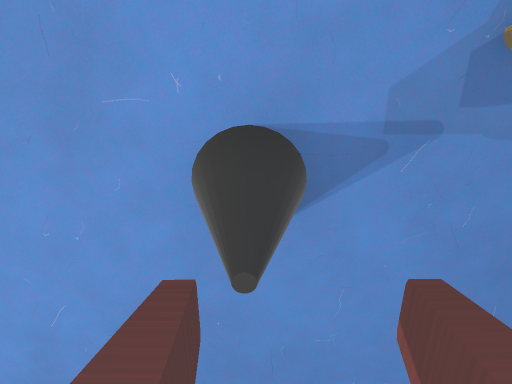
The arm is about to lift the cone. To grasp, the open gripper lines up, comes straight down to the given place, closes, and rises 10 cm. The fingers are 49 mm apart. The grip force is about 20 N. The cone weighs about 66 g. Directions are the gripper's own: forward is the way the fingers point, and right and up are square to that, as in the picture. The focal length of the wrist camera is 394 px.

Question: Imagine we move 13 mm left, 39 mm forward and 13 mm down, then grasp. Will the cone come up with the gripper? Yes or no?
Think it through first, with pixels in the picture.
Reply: Open fingertips: [180, 259] and [321, 259]
Their height above the table: 61 mm
Way in: clear.
The fingers overlap it by 17 mm from their tips.
Width at the pads: 17 mm
Once gripped, the pads press on it about 15° from head-on.
Weight: about 66 g
Center of mass: [248, 202], 1 mm horizontally from the middle of where it's gripped
The pads can hold that.
Answer: Yes
